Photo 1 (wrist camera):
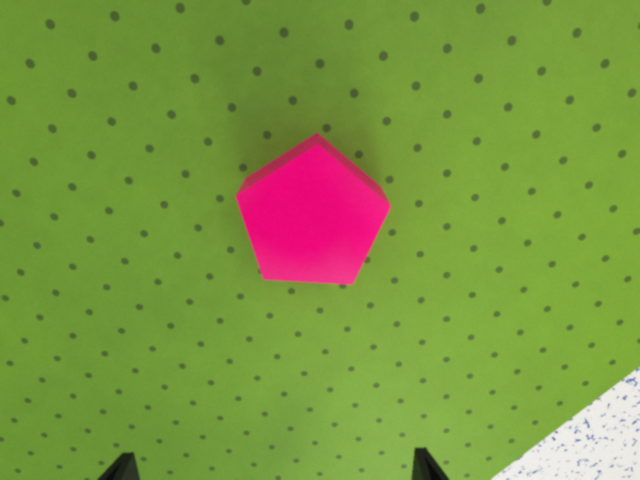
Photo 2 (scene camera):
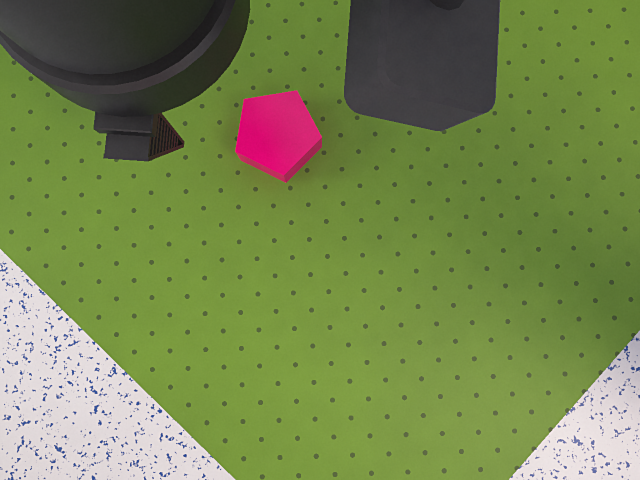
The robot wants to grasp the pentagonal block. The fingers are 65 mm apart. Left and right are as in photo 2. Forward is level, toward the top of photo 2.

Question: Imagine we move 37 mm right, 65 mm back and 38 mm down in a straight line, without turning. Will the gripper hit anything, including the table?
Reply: No
